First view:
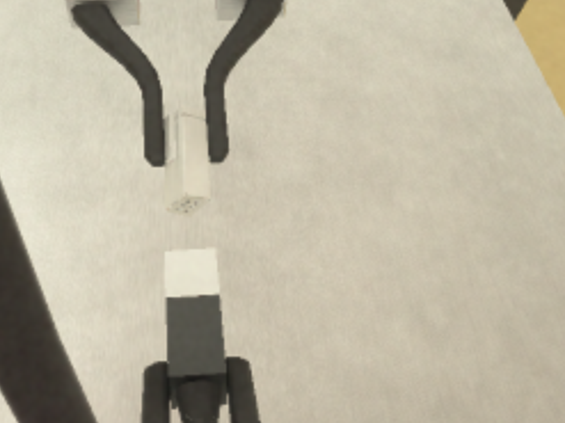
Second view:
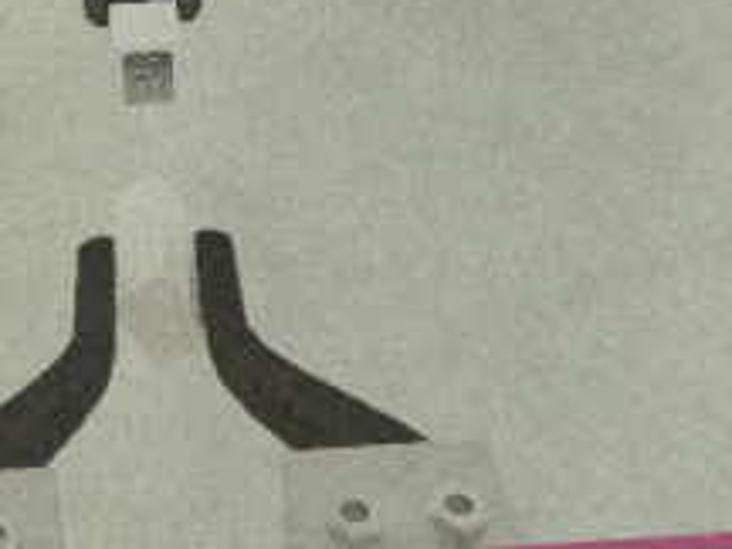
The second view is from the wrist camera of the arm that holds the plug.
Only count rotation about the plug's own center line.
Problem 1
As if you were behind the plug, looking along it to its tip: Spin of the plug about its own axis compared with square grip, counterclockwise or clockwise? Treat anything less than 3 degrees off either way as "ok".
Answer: counterclockwise
